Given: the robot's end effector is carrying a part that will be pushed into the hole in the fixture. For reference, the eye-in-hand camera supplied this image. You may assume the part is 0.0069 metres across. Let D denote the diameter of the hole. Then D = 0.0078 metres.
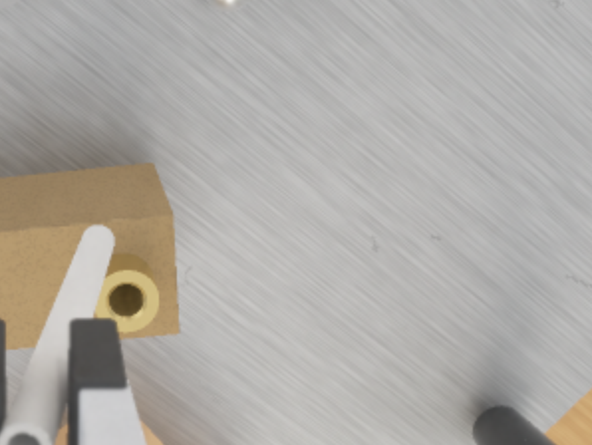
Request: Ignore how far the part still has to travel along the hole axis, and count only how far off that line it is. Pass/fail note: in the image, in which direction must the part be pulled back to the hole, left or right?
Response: Right

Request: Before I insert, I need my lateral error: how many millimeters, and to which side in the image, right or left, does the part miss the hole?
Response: 3.7 mm, left

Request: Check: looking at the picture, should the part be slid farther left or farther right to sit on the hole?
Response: Farther right

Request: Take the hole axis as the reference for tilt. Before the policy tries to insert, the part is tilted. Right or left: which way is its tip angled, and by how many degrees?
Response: Right, 6 degrees

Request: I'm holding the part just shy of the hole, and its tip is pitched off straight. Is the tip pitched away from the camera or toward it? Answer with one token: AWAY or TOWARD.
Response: AWAY

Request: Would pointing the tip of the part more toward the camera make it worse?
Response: No

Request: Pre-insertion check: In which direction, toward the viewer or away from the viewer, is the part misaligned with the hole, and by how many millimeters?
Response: Toward the viewer, 17.8 mm
